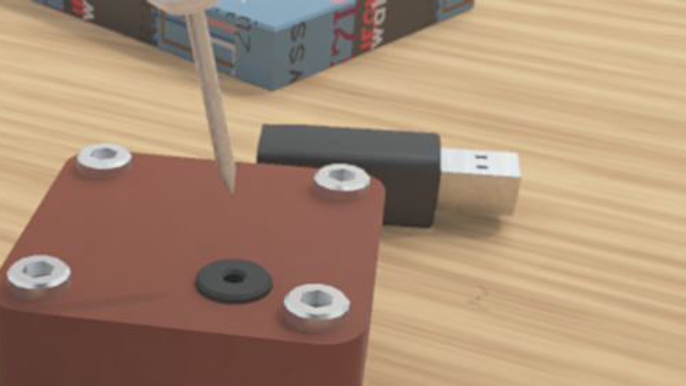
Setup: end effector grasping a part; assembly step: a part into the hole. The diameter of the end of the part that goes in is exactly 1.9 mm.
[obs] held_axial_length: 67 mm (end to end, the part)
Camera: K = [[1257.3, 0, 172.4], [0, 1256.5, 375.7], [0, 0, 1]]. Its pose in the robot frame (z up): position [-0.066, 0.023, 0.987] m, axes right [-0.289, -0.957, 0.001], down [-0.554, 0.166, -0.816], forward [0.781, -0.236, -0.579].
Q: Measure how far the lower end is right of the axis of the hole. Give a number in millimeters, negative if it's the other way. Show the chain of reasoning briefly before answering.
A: Lower end at (231,194), hole at (233,276)
Gap along the axis ≈ 10.1 mm
Pushed straight in, it lands at (229,276)
Its miss has a component of 4.7 px left
Scale that way ≈ 9.0 px/mm
Offset = 4.7 / 9.0 = 0.5 mm
Answer: -0.5

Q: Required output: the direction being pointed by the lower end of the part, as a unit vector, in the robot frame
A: [-0.06, -0.20, -0.98]

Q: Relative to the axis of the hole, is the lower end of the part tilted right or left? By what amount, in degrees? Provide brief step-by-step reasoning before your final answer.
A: Lower end at (231,194)
10 mm back along its center line: (214,108)
If it were straight, that would be at (234,106)
The difference has a component of 20.3 px left
At about 9.82 px/mm, that's 20.3 / 9.82 = 2.1 mm
Its back end leans asin(2.1 / 10) = 12° that way, so its lower end points right
Answer: right, 12°

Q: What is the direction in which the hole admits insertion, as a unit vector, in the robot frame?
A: [0.00, 0.00, -1.00]
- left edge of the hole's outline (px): (223,275)
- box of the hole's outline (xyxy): [223, 270, 244, 281]
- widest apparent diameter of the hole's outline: 21 px
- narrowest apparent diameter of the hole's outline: 11 px
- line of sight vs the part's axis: 63°
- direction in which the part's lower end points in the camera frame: [0.21, 0.80, 0.56]
